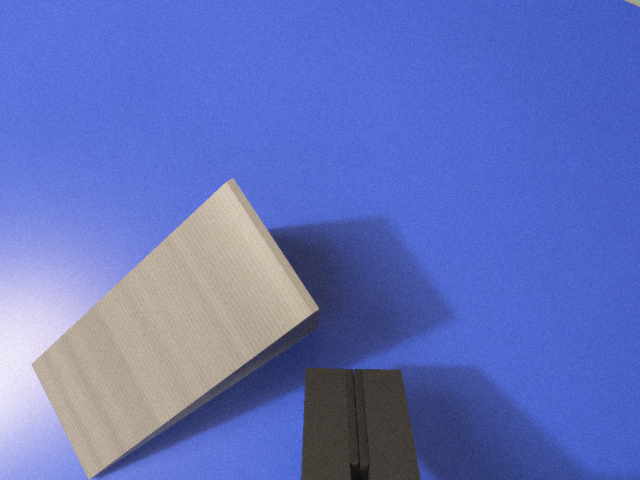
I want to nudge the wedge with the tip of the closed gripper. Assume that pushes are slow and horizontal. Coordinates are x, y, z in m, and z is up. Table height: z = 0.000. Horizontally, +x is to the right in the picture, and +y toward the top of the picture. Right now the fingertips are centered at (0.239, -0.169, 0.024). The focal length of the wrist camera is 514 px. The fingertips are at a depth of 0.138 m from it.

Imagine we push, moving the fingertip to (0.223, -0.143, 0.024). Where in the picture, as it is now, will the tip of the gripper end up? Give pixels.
(293, 294)

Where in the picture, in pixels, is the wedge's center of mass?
(200, 320)

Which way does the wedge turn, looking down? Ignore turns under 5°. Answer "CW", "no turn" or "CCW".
CCW
